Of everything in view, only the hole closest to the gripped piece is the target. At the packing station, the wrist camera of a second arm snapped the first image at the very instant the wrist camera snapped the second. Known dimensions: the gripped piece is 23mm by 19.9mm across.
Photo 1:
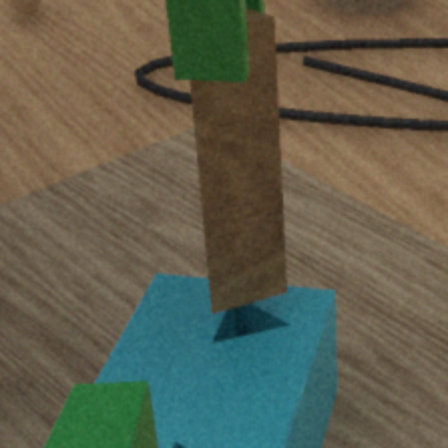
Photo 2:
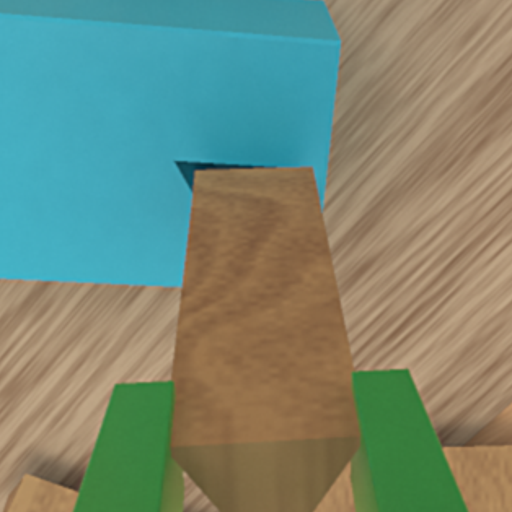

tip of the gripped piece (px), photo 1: (241, 290)
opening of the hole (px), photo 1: (245, 320)
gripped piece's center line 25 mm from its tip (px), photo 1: (236, 218)
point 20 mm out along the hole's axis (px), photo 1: (241, 263)
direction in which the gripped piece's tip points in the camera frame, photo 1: [-0.04, 0.84, 0.55]
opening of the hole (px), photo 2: (230, 194)
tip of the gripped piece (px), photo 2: (255, 199)
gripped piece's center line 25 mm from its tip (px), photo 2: (258, 255)
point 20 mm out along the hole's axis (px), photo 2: (229, 236)
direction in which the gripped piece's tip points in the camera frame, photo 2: [-0.08, -0.46, 0.88]
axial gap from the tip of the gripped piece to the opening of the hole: 6.7 mm
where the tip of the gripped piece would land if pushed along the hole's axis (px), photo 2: (255, 186)
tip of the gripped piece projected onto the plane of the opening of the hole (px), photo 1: (242, 309)
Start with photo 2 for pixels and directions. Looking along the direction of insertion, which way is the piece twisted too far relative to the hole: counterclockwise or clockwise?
counterclockwise
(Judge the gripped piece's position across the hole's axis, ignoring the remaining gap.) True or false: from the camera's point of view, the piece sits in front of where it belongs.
True
